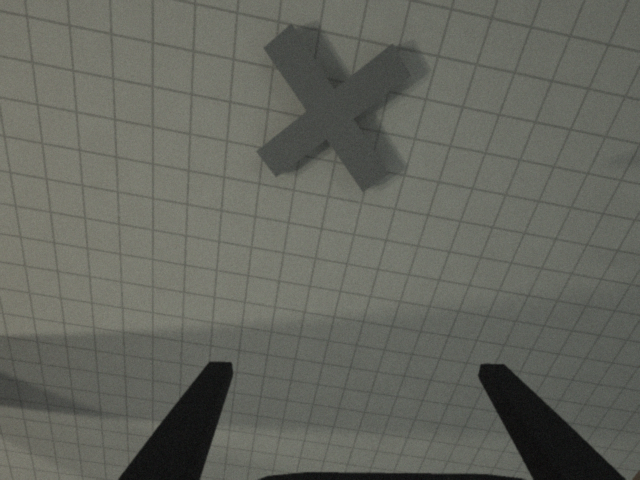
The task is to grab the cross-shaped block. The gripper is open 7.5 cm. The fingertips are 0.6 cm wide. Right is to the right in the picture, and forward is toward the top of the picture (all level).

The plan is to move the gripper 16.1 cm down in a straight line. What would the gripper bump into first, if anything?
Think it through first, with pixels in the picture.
Path of the gripper's tip: (355, 369) to (336, 214)
Height above the table: 17.7 cm to 1.6 cm
Nothing is in the way.
Answer: Nothing
